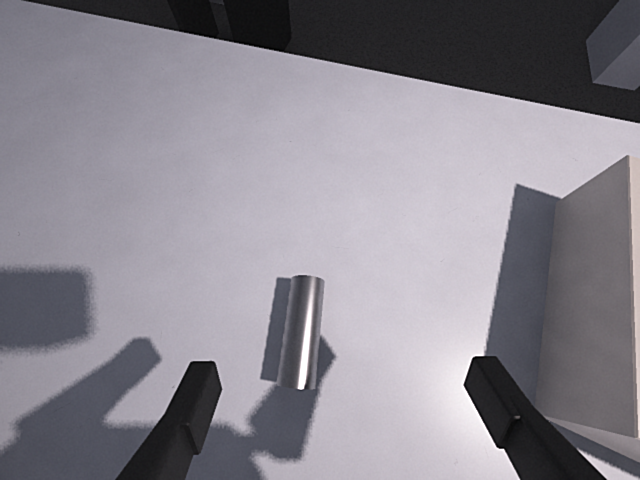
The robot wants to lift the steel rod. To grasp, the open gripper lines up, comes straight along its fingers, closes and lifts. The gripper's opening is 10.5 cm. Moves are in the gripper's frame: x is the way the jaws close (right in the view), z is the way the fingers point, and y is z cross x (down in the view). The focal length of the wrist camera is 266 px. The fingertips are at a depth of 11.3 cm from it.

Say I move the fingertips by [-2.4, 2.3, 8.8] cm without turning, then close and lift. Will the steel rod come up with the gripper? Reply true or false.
true

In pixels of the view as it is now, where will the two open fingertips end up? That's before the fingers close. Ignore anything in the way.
[231, 293] and [369, 291]
